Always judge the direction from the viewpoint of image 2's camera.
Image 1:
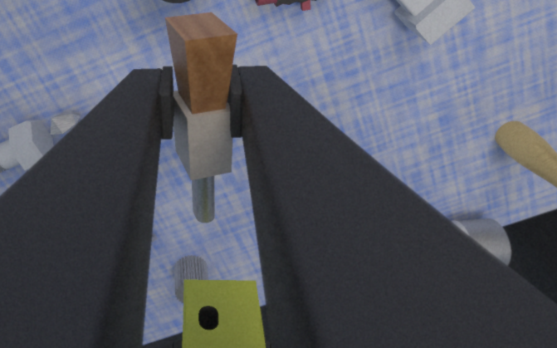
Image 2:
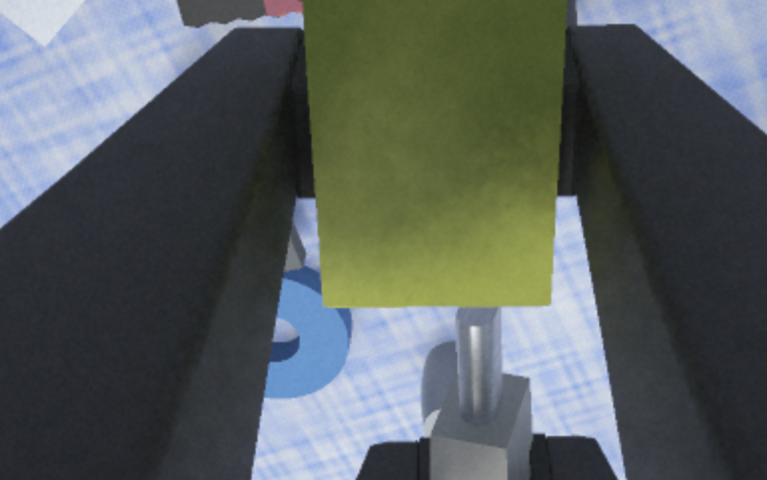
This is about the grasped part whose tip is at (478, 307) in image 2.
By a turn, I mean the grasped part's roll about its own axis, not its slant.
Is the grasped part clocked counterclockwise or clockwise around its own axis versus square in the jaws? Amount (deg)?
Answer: 17° clockwise
